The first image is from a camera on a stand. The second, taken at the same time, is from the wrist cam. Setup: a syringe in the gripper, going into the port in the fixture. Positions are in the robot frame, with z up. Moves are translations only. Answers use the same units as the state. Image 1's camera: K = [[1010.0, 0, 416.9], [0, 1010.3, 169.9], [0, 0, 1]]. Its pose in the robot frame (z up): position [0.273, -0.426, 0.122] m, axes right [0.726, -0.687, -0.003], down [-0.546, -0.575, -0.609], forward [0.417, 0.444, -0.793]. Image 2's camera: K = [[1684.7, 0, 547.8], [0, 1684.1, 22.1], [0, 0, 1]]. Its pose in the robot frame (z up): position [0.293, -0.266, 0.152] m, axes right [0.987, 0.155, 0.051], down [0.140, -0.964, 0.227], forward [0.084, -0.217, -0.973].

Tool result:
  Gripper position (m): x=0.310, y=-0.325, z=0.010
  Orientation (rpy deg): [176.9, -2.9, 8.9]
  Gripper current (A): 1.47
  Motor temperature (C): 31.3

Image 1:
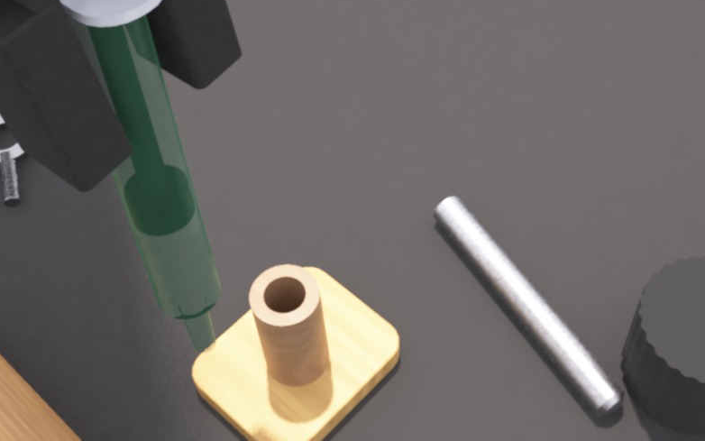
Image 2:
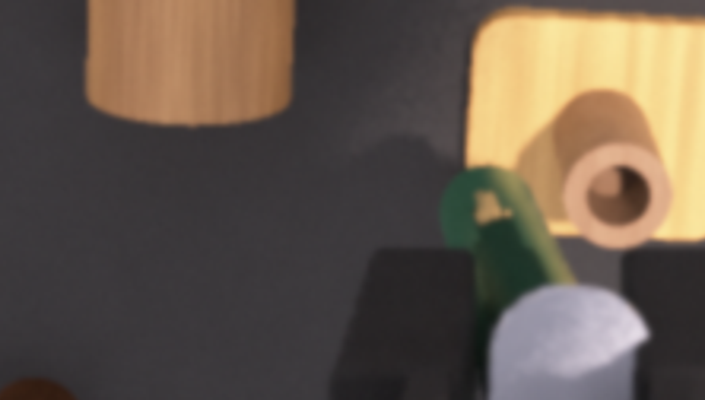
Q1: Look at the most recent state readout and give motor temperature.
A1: 31.3 C

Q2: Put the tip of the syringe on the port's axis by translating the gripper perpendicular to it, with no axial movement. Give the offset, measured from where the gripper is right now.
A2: x=0.018, y=-0.001, z=0.000

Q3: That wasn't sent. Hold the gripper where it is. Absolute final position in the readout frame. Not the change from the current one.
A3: x=0.310, y=-0.325, z=0.010
